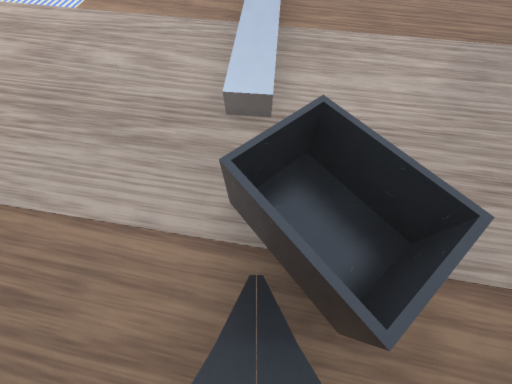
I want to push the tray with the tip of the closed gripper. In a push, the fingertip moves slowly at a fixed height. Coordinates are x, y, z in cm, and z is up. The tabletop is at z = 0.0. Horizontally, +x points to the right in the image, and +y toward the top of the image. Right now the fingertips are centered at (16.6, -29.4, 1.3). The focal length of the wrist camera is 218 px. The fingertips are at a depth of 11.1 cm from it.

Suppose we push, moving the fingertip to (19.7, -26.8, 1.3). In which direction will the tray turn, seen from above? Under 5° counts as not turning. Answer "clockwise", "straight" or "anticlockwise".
straight

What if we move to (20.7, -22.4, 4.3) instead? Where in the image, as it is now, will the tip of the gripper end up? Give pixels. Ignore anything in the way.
(332, 131)

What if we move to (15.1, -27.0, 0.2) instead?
(230, 238)

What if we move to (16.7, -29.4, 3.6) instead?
(256, 271)

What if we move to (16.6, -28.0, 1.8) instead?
(256, 247)
